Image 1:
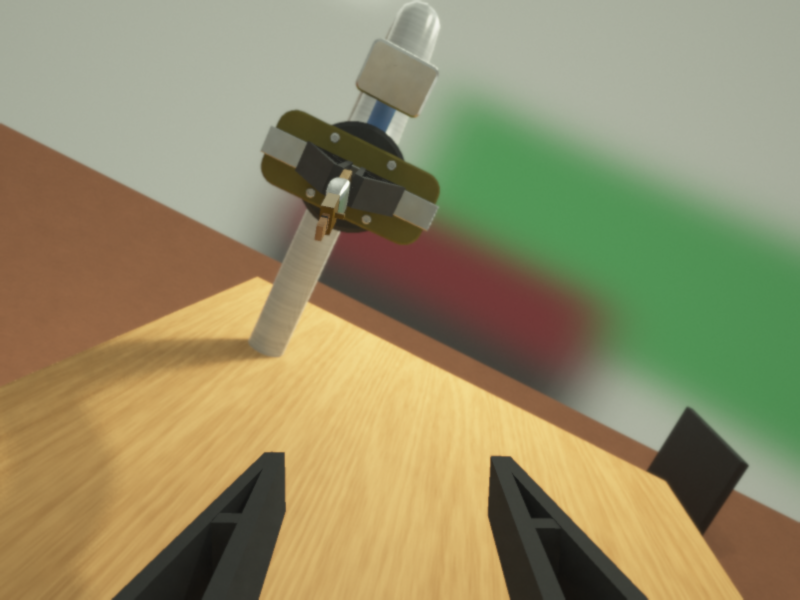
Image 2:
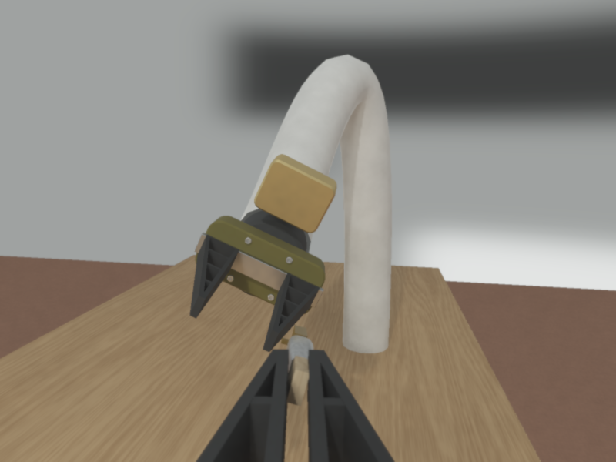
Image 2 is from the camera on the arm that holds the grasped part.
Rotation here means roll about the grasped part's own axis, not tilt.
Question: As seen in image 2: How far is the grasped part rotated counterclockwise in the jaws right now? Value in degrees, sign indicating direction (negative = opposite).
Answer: -14

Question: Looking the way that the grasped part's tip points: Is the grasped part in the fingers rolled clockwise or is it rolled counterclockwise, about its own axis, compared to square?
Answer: clockwise

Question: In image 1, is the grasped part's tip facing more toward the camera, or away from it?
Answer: toward
